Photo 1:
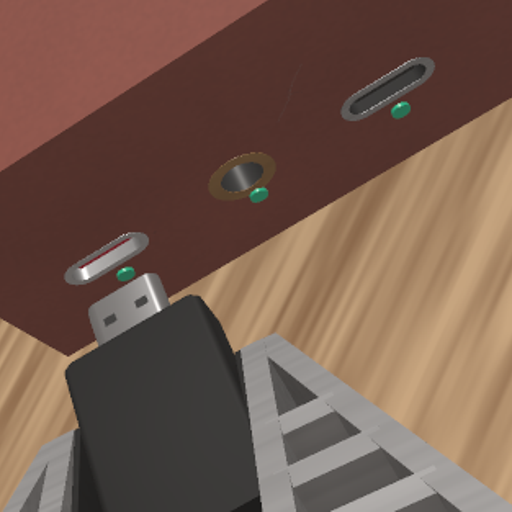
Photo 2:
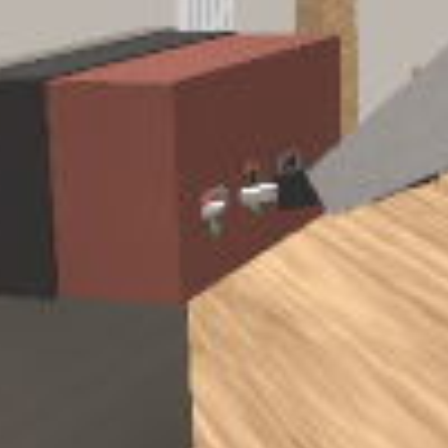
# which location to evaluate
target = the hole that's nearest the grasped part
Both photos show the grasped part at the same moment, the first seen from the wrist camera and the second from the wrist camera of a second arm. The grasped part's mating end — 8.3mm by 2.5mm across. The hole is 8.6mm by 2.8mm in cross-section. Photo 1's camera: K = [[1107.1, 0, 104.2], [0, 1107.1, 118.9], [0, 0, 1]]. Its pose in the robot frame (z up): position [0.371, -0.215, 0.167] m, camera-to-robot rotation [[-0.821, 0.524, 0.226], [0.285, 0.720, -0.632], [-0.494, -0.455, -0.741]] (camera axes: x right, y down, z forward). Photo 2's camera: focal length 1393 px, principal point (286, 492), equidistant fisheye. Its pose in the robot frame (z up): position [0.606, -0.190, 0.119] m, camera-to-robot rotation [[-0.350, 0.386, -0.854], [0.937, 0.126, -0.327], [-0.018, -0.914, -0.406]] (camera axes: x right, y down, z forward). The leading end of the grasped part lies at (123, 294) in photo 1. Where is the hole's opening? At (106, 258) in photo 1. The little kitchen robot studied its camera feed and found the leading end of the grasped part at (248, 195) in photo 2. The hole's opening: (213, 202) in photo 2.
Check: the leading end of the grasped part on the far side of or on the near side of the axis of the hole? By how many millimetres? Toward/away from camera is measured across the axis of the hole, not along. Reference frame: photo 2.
far side, 1 mm
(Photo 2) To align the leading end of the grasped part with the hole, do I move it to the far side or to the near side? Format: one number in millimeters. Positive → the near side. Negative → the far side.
1
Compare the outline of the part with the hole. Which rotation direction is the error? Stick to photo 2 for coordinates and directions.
Clockwise
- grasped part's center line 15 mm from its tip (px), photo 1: (164, 407)
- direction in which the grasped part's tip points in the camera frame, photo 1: [-0.24, -0.57, 0.79]
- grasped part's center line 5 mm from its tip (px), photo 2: (278, 190)
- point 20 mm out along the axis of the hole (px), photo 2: (332, 209)
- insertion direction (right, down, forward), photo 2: [-0.94, -0.13, 0.33]
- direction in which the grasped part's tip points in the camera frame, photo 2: [-0.94, 0.10, 0.34]
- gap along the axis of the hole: 6 mm
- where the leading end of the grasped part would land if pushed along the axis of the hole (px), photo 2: (215, 193)
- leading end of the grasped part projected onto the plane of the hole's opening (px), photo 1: (107, 250)
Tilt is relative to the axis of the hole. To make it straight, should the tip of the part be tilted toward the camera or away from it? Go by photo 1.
The tip should be tilted 13° toward the camera.
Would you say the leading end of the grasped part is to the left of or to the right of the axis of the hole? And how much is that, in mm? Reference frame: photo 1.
0 mm
